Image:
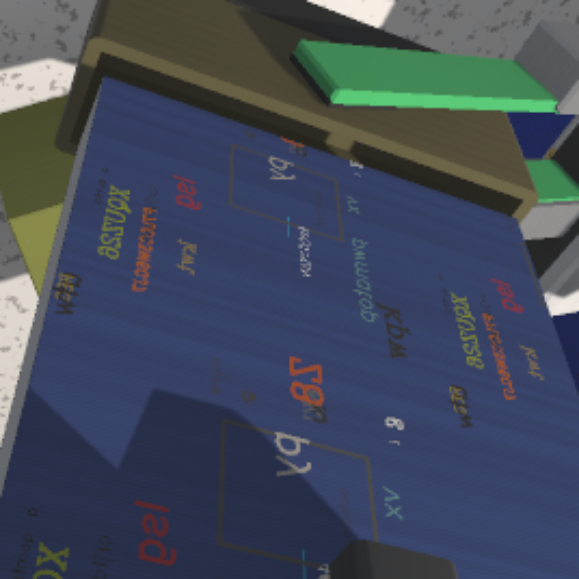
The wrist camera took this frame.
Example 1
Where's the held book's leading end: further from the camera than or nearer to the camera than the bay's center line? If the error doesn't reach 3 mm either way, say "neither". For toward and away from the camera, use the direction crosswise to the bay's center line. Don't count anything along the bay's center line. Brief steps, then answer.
Leading end at [302, 183], bay at [301, 171]
Gap along the axis ≈ 3.7 mm
Pushed straight in, it lands at [301, 171]
Its miss has a component of 0.0 px nearer to the camera
Scale that way ≈ 4.04 px/mm
Offset = 0.0 / 4.04 = 0.0 mm
=> neither
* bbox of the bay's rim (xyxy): [68, 51, 524, 272]
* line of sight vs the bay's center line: 37°
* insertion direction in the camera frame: [0.01, -0.63, 0.78]
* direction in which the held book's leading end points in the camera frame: [0.01, -0.63, 0.78]
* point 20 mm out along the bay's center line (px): [305, 238]
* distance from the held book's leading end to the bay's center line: 0.0 mm
